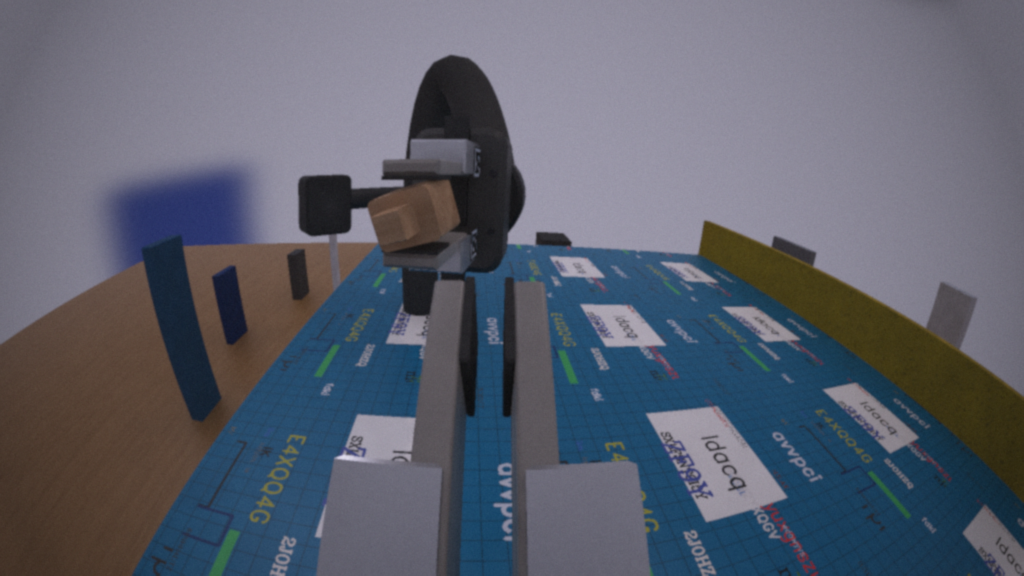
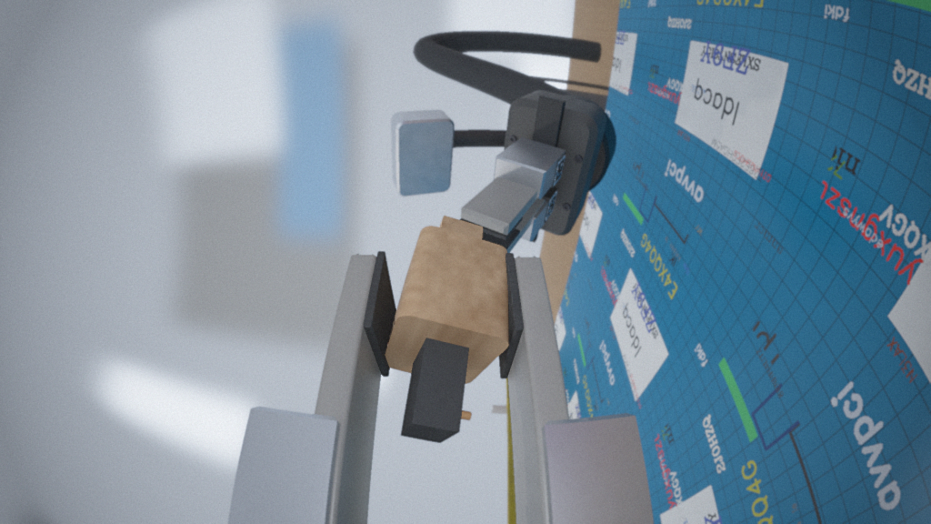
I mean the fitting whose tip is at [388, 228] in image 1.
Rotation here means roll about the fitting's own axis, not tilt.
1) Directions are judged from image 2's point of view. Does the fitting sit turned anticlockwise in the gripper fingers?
no
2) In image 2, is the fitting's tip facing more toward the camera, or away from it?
away
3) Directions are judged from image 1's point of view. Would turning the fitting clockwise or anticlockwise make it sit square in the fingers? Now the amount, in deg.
clockwise, 16 degrees
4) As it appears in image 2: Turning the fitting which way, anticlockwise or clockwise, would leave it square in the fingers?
anticlockwise
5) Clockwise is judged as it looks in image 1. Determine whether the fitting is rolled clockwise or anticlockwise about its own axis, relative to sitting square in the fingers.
anticlockwise
